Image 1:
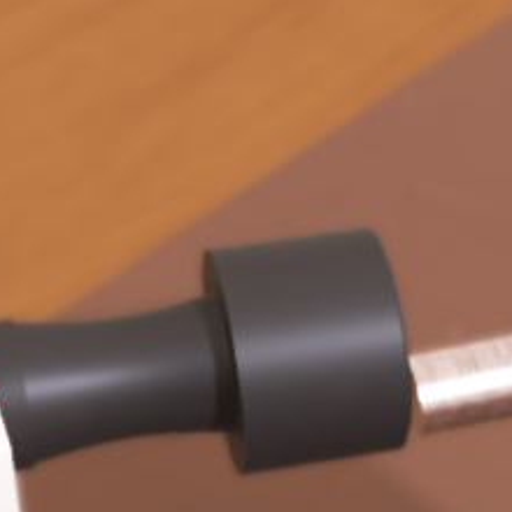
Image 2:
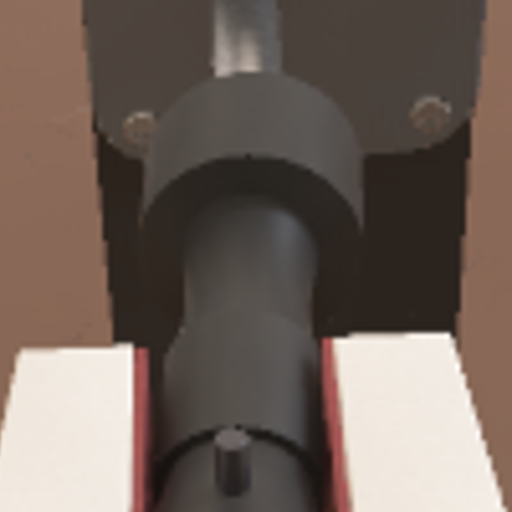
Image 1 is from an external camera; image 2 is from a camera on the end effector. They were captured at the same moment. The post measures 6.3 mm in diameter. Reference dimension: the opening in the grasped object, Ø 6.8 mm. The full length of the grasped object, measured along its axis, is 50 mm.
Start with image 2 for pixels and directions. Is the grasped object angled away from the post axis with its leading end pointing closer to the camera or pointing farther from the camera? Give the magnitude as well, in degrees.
Farther, 1°
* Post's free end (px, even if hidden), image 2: [256, 214]
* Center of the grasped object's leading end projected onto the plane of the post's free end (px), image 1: [406, 333]
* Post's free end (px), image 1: [411, 397]
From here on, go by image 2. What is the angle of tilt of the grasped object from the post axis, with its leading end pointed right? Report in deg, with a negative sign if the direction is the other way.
+3
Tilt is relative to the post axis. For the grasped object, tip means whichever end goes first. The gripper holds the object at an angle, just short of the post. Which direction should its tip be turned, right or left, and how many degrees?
Left, 3 degrees
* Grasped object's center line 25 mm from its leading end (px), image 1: [51, 388]
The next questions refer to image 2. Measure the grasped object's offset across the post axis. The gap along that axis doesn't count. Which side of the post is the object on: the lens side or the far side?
the lens side
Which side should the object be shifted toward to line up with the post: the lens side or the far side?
the far side
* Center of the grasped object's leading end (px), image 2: [253, 166]
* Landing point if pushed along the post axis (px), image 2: [253, 155]
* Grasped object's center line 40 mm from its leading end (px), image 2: [238, 497]
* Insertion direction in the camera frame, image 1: [0.94, -0.20, 0.29]
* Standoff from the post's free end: 2 mm
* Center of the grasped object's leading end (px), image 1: [386, 338]
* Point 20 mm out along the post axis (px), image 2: [265, 367]
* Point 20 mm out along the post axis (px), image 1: [153, 452]
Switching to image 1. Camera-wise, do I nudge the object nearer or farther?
farther
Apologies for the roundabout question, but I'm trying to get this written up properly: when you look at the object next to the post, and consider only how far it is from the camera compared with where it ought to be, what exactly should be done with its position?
Move it farther from the camera
